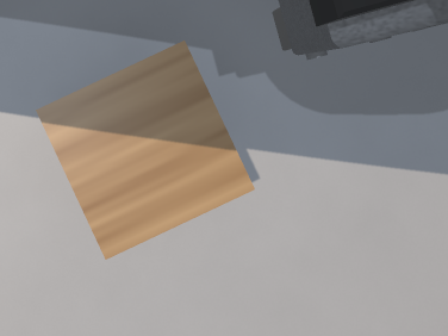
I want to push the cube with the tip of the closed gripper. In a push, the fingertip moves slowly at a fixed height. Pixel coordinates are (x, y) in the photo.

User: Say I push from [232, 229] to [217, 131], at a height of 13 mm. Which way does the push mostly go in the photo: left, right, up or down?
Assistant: up

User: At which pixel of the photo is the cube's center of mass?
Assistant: [139, 142]

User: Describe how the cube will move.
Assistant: It slides, and turns counterclockwise by about 30° (seen from above).
